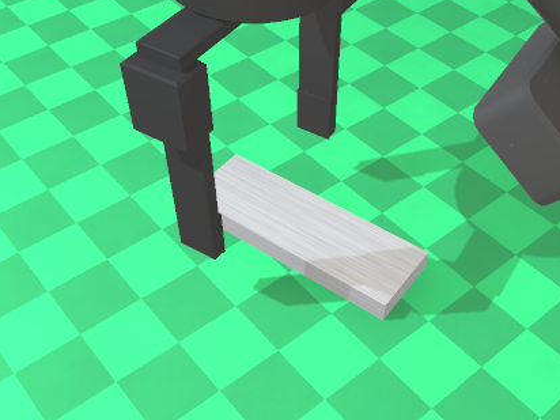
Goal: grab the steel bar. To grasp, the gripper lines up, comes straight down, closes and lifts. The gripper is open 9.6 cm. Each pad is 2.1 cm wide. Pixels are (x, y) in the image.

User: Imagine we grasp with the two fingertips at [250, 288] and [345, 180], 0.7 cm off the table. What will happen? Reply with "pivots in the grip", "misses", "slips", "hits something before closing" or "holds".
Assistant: holds
